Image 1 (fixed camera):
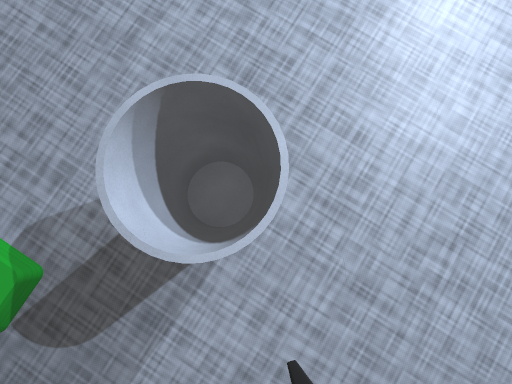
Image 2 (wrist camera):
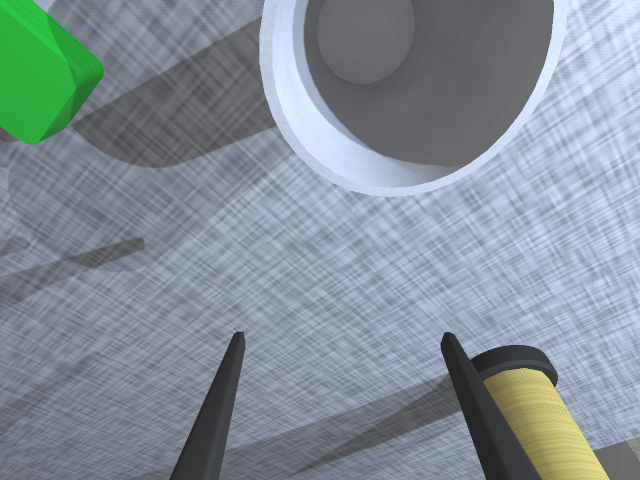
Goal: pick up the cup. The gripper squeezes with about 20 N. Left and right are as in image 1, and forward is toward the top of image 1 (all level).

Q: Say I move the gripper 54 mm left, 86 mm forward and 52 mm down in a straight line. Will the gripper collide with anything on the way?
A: No
